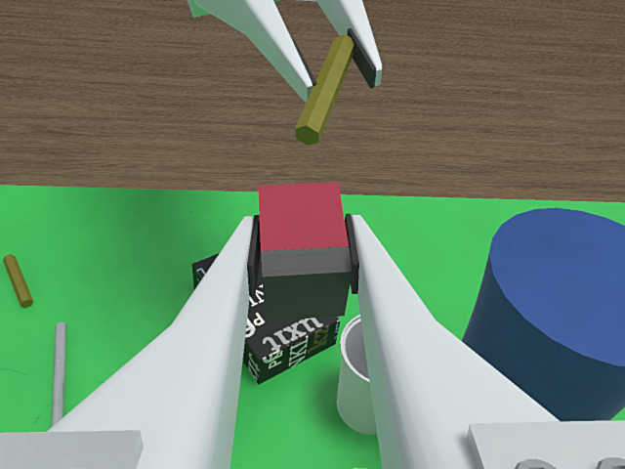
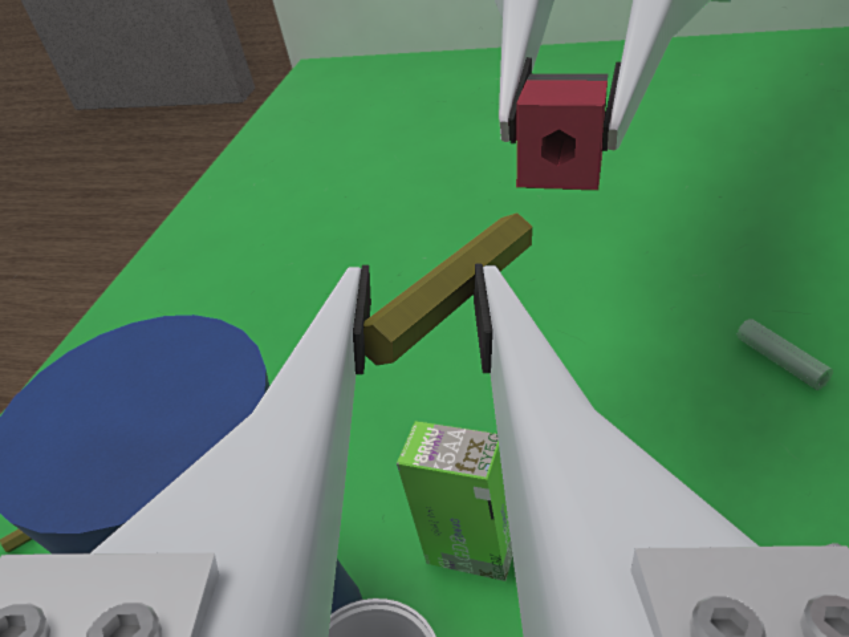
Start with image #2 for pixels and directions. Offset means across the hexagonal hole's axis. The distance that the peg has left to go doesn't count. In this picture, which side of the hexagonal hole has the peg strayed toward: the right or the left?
It has strayed toward the left.
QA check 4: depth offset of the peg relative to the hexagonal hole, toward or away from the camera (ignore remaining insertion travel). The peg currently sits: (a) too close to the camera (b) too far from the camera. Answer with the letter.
b
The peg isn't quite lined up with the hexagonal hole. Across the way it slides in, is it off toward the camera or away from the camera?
away
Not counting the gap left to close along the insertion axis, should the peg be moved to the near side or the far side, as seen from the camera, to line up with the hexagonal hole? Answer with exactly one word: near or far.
near
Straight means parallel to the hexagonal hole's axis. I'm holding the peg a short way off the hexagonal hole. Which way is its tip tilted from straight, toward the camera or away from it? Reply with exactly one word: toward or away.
toward
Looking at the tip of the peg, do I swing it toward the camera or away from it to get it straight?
Away
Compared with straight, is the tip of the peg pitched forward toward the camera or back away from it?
The tip is pitched forward toward the camera.
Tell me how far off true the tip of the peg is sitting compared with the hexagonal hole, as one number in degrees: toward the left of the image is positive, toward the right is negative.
-21°
